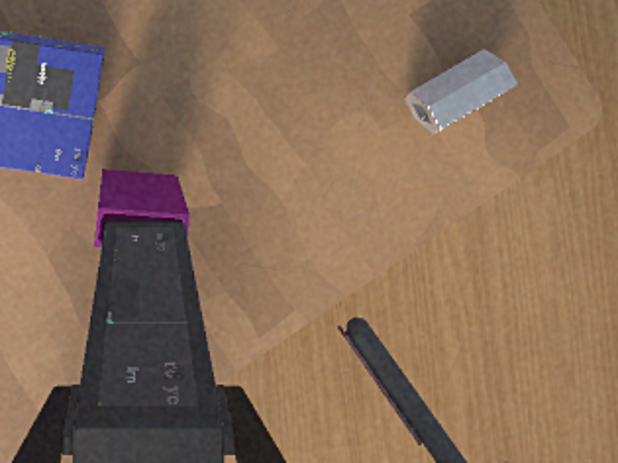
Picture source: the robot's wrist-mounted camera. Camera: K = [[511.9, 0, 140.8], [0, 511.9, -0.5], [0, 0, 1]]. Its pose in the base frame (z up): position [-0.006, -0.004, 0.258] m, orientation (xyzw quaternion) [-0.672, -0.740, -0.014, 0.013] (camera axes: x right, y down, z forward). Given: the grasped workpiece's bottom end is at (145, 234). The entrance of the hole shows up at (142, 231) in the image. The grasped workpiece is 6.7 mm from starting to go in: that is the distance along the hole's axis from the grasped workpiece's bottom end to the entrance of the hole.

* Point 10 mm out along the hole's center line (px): (143, 243)
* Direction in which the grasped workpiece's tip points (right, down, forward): [0.00, 0.00, 1.00]
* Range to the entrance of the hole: 22.6 cm
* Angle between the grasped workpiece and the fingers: 0°
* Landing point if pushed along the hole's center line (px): (144, 226)
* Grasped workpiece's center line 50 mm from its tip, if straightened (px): (152, 313)
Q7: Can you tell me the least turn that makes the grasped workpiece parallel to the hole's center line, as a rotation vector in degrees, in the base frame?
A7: [-2, 0, 0]
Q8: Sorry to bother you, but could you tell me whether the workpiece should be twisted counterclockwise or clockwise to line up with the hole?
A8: Clockwise
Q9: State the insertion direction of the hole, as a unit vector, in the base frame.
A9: [0.00, 0.00, -1.00]
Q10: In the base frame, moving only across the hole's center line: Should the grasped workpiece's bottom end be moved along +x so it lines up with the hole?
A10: Yes
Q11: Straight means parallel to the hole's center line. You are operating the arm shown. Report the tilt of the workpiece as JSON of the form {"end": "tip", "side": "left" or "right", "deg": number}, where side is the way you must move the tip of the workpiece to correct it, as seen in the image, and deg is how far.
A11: {"end": "tip", "side": "left", "deg": 2}
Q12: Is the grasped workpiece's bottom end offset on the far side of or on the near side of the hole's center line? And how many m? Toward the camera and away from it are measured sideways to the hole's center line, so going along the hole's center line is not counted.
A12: Near side, 0.0018 m
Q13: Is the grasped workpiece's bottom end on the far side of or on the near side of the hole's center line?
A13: Near side
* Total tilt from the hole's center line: 2°
